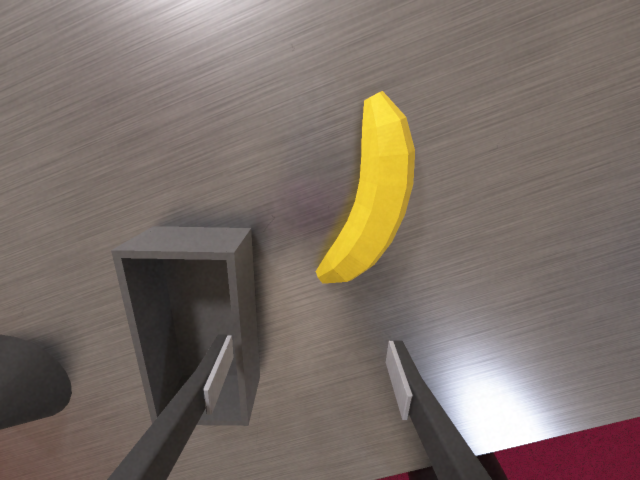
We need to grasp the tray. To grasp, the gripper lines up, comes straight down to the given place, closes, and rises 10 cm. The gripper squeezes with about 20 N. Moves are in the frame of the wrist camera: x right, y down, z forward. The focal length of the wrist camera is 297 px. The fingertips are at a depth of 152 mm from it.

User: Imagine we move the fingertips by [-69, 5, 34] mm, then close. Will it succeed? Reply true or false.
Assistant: true

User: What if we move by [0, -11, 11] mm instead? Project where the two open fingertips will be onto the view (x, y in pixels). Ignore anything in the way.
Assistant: [238, 319] and [382, 324]

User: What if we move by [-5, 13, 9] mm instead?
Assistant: [229, 363] and [374, 368]

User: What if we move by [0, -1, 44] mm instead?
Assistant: [252, 320] and [371, 324]

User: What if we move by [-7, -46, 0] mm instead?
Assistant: [219, 256] and [374, 262]
